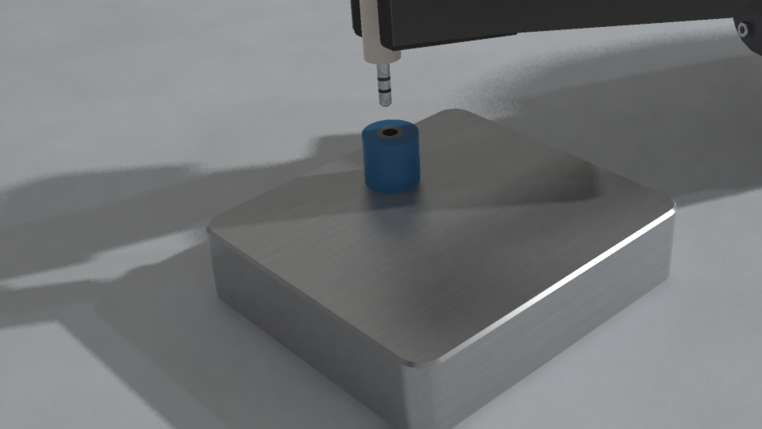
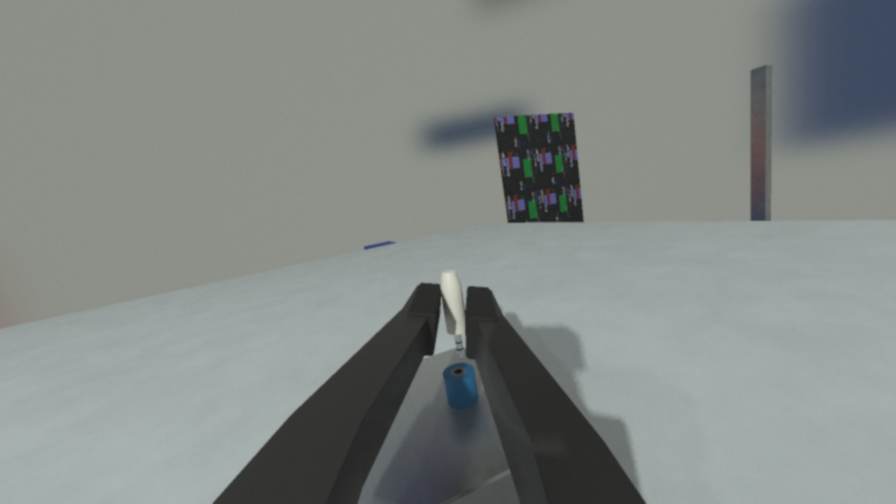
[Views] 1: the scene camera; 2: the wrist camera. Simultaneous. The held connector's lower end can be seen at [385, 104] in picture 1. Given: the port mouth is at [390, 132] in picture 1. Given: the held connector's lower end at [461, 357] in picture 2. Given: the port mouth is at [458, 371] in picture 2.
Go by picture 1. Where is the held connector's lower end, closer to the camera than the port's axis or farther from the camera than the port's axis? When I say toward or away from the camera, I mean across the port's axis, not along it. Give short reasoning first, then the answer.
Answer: Picture 1: leading end at [385, 104], port at [390, 132]
Picture 2: leading end at [461, 357], port at [458, 371]
Let g be the gap along the axis, d the offset away from picture 1's camera, and s the offset to the right in picture 1
s ≈ -0.9 mm
In picture 1 it looks 7.6 mm out along the axis: 0.89 g + 0.46 d = 7.6
In picture 2 it looks 2.5 mm across the axis (right is positive): 0.91 d - 0.42 s = 2.5
Solving: g = 7.3 mm, d = 2.3 mm
=> farther

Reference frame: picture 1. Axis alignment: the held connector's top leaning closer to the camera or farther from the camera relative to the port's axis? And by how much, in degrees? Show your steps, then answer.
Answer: If it were straight, the held connector would be seen about 64° from end-on
It's seen about 65° from end-on
Its top leans 65 - 64 = 1° farther from the camera, so its leading end points closer to the camera
=> 1° farther

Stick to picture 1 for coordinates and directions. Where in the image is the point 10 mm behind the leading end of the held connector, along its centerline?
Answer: [383, 70]

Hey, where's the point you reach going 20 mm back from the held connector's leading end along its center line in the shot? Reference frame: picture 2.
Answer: [455, 318]

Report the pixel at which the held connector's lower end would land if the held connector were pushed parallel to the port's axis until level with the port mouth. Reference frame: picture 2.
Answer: [463, 370]

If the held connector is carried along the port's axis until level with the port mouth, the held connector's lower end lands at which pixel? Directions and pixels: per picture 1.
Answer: [386, 128]

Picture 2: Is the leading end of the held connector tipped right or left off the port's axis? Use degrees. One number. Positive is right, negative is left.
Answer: -1

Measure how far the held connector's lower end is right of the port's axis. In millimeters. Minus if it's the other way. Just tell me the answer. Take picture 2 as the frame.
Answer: 2.5

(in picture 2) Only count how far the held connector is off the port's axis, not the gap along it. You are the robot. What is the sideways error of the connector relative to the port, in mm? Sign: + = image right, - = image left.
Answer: +2.5 mm
